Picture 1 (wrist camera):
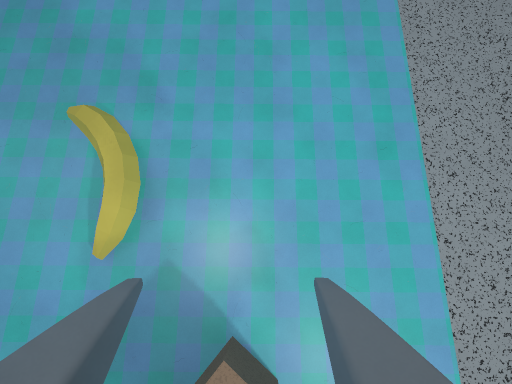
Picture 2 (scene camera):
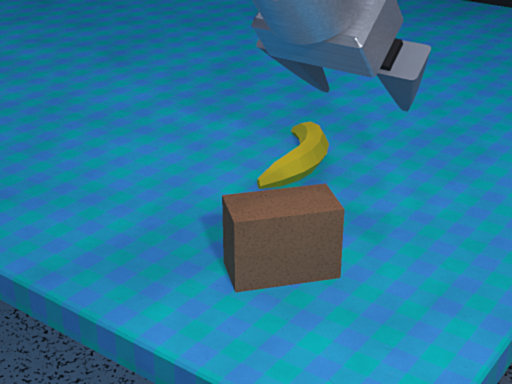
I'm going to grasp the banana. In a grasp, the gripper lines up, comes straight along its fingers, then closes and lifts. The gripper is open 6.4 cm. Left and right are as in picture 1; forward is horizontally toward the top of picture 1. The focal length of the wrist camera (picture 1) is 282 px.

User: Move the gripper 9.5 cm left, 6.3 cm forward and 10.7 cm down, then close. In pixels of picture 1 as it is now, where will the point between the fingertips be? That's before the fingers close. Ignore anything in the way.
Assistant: (123, 194)

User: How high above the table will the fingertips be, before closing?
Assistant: 0.8 cm

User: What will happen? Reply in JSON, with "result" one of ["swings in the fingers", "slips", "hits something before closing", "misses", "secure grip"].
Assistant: {"result": "secure grip"}

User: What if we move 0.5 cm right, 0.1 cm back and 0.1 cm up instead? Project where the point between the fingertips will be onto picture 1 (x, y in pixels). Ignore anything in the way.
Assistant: (242, 284)

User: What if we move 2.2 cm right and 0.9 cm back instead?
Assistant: (288, 307)
